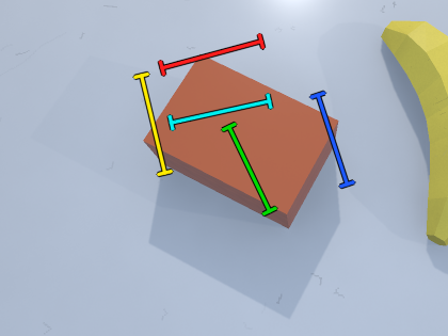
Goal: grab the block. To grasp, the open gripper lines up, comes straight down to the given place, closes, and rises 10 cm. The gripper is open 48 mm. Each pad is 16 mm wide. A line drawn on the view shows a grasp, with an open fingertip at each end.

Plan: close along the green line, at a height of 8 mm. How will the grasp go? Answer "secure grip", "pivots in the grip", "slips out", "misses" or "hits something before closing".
hits something before closing
